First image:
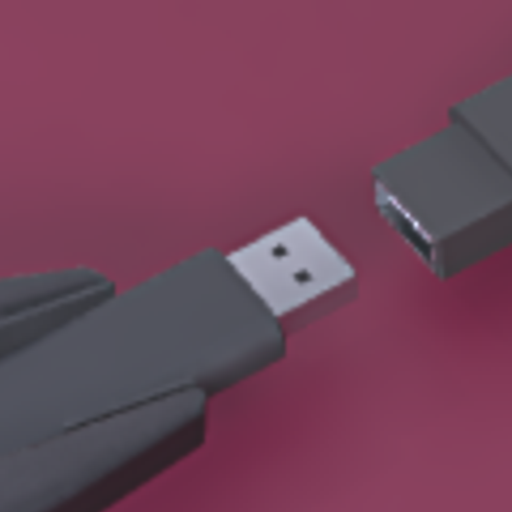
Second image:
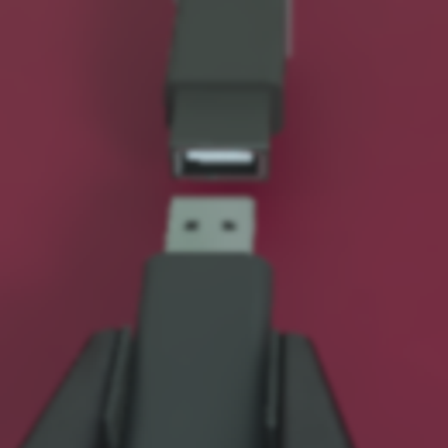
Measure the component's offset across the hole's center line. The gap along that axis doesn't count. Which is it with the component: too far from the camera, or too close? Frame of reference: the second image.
Too close to the camera, 1 mm.

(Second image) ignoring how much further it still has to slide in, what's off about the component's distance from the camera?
it's too close

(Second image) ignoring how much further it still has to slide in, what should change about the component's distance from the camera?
make it farther
